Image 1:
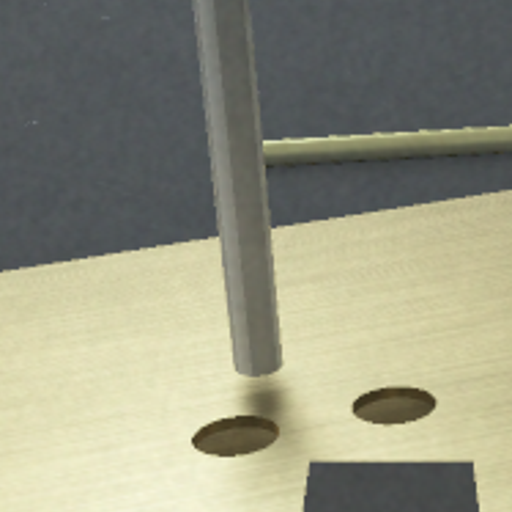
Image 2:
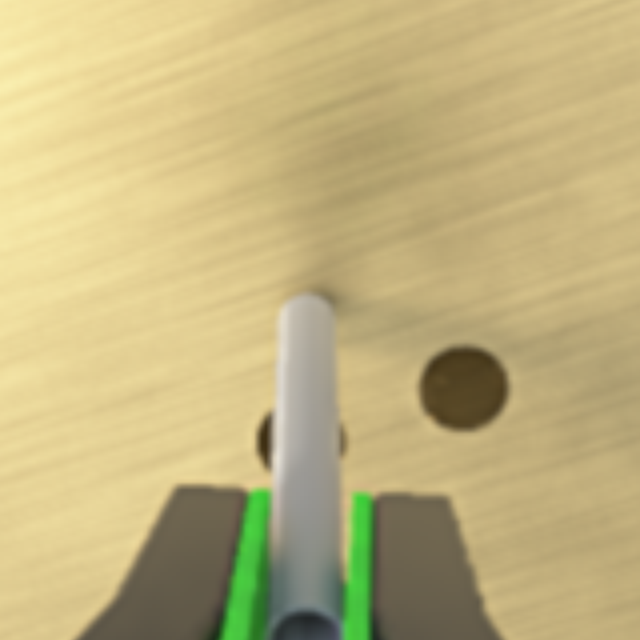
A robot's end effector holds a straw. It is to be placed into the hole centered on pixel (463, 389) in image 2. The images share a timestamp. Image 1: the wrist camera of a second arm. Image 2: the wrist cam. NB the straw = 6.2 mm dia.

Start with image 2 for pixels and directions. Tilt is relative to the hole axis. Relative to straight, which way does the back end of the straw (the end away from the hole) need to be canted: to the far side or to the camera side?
Camera side
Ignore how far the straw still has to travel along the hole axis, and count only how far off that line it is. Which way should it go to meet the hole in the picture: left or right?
Right
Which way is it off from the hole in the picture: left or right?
Left
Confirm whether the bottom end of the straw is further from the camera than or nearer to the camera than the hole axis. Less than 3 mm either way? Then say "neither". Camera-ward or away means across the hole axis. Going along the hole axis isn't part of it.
nearer
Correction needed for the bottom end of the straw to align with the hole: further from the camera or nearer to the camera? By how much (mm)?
further, 9.0 mm
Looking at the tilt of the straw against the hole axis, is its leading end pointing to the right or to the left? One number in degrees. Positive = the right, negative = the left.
-1
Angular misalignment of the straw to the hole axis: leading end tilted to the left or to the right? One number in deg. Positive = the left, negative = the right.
1
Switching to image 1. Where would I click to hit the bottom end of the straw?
[258, 365]
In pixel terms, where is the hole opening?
[393, 405]
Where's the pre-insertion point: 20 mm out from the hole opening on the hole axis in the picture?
[382, 244]
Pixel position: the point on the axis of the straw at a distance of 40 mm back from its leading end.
[225, 37]
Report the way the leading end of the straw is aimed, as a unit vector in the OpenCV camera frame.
[0.04, 0.86, 0.51]
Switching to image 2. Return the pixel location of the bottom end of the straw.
[307, 321]
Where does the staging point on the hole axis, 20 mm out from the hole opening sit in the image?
[473, 454]
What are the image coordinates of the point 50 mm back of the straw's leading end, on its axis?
[306, 513]
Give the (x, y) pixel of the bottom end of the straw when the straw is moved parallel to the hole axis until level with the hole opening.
[307, 316]
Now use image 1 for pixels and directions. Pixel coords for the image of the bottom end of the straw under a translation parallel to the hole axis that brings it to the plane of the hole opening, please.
[260, 381]
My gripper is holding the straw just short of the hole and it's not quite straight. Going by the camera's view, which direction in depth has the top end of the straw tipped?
Toward the camera
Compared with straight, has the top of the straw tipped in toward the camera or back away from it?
It has tipped 2 degrees in toward the camera.
